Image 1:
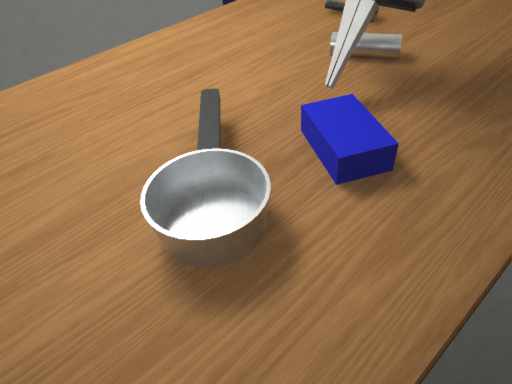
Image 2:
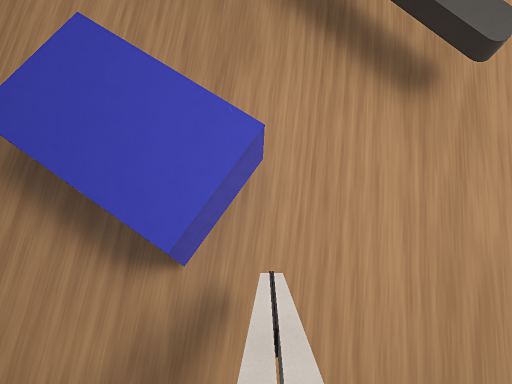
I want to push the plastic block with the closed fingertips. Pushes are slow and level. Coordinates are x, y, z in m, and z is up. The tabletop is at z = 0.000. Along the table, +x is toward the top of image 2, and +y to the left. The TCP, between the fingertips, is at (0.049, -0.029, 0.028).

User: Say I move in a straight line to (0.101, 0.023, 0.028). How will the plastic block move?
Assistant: It slides along with almost no turn.
